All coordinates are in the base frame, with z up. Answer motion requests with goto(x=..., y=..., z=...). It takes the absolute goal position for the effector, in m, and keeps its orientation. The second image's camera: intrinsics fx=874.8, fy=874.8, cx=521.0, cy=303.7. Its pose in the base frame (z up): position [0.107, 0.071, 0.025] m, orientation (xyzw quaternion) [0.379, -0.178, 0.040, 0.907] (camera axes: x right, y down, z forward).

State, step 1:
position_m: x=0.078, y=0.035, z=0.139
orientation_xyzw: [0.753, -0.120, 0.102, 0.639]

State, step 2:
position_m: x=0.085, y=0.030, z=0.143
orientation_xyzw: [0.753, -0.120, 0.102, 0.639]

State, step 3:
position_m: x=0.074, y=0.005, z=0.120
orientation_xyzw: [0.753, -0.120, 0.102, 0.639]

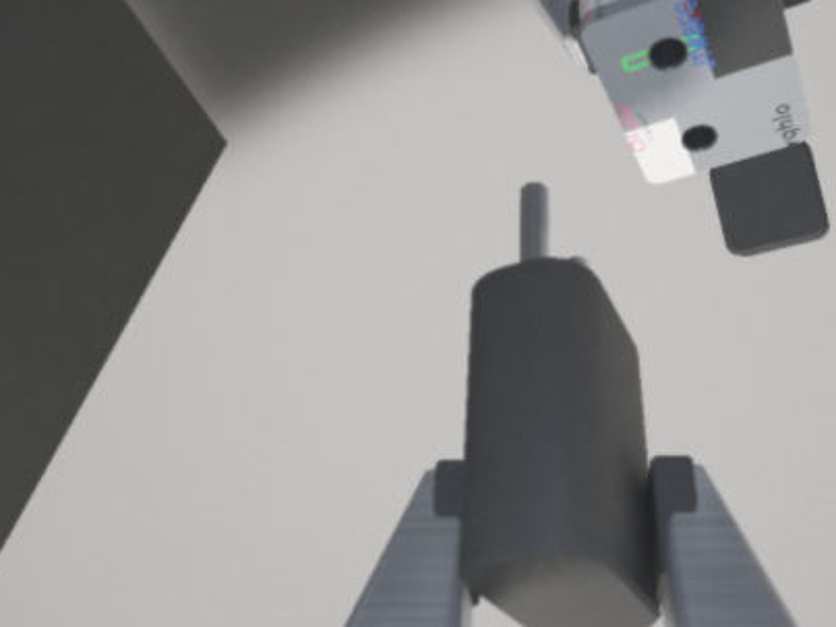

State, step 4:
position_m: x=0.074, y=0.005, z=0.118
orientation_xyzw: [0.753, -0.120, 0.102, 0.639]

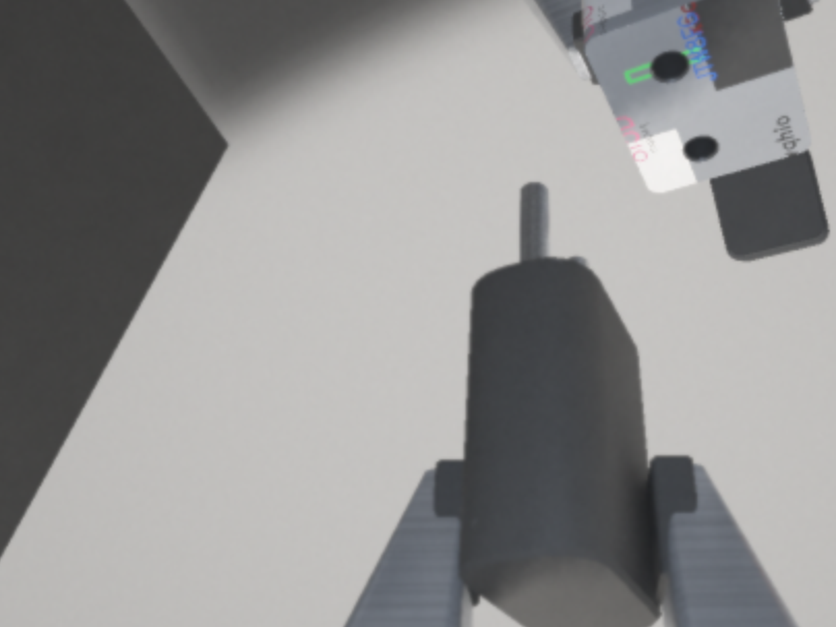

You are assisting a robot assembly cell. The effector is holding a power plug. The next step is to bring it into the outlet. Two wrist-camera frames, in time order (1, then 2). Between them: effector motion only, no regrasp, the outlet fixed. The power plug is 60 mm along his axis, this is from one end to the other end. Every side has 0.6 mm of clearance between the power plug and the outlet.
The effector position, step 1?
x=0.078, y=0.035, z=0.139
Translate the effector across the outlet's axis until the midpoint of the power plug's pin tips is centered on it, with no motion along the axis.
goto(x=0.097, y=0.005, z=0.117)
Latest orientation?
[0.753, -0.120, 0.102, 0.639]
